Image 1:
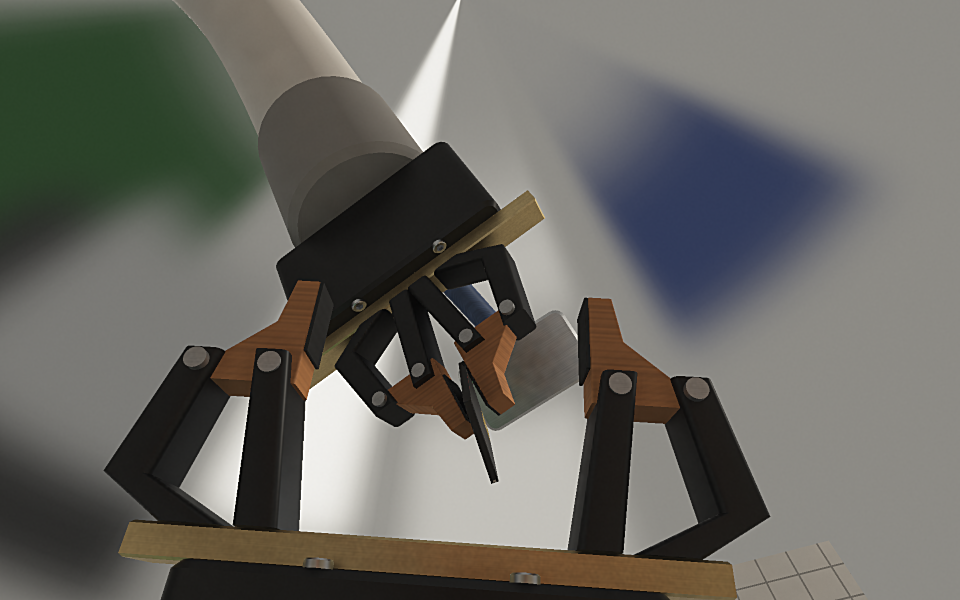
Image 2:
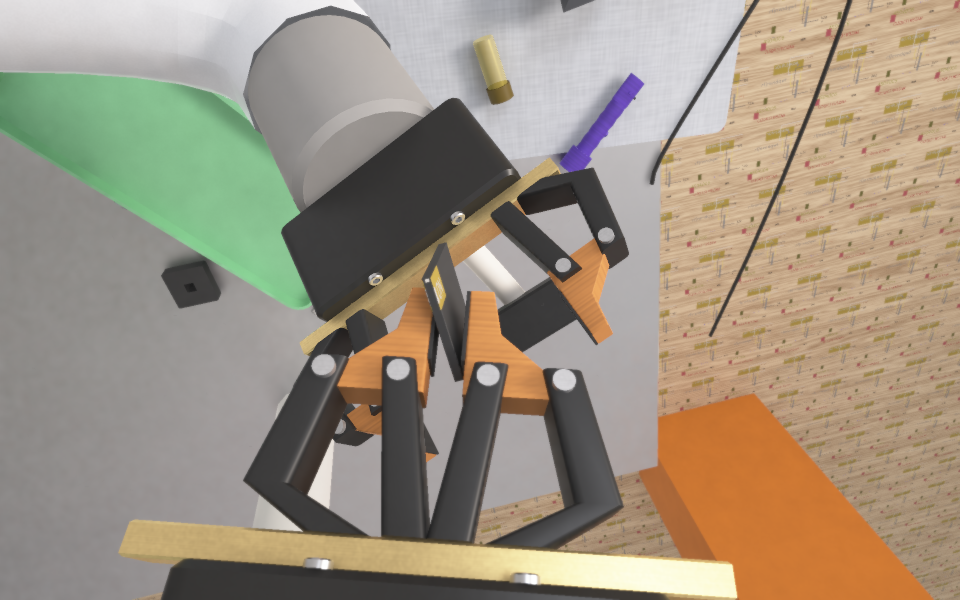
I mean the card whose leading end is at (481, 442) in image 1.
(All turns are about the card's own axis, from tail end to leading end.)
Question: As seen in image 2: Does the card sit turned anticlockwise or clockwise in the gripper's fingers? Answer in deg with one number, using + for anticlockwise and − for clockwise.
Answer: 18.3
